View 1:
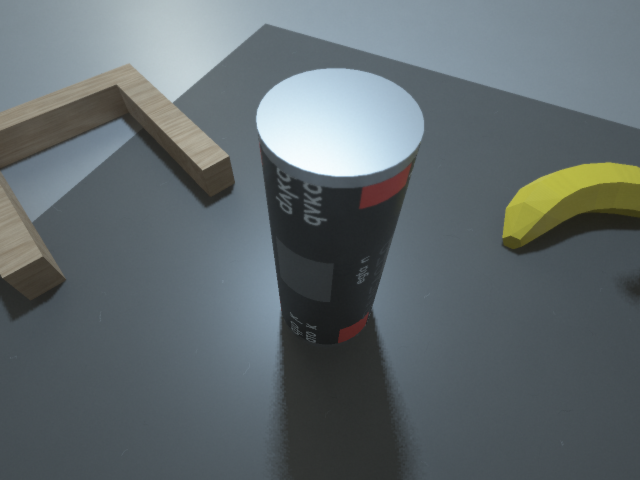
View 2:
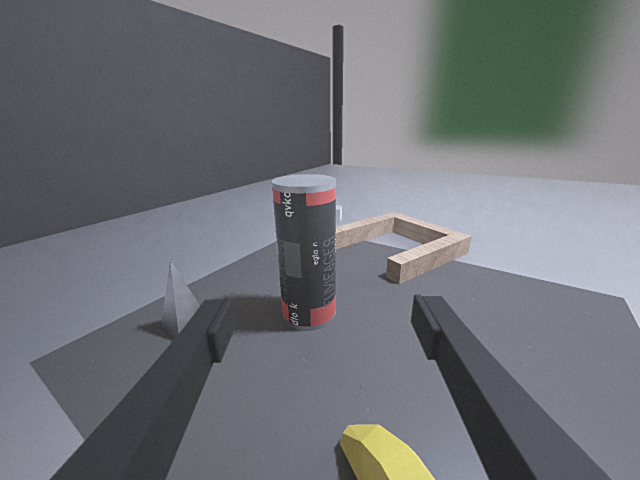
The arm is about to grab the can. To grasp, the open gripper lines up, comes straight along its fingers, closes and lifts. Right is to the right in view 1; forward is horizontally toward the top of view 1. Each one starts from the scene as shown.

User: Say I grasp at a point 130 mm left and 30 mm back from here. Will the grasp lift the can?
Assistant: No

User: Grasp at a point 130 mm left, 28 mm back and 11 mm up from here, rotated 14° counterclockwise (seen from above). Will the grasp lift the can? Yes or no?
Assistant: No

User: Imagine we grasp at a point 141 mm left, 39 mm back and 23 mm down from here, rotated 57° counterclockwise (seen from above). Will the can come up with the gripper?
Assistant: No

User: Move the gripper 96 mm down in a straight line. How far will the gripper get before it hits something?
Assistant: About 82 mm

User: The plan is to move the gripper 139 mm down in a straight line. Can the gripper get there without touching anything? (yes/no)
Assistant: no

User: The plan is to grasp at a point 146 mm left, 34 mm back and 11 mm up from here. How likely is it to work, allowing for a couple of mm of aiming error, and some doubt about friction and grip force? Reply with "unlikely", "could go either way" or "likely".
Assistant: could go either way
